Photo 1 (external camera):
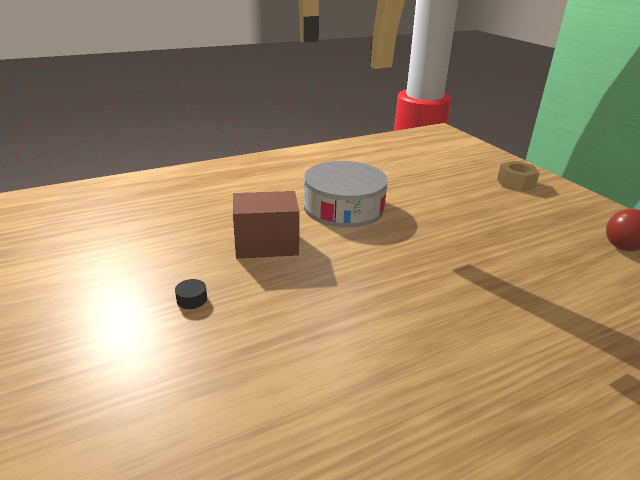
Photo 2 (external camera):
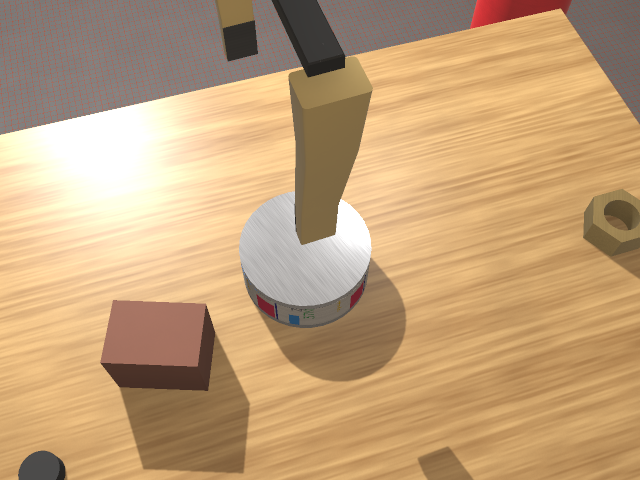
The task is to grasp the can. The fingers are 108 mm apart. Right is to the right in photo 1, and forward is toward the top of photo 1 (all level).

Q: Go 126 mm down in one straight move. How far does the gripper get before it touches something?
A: All the way
